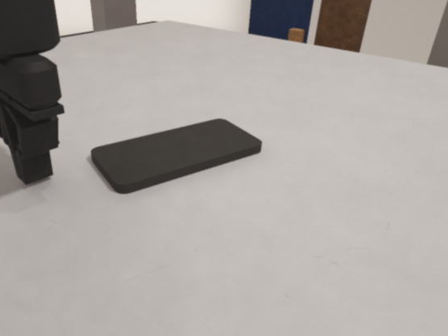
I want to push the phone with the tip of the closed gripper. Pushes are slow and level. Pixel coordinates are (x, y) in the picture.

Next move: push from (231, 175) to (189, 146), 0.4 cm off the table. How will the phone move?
It slides, and turns counterclockwise by about 20° (seen from above).
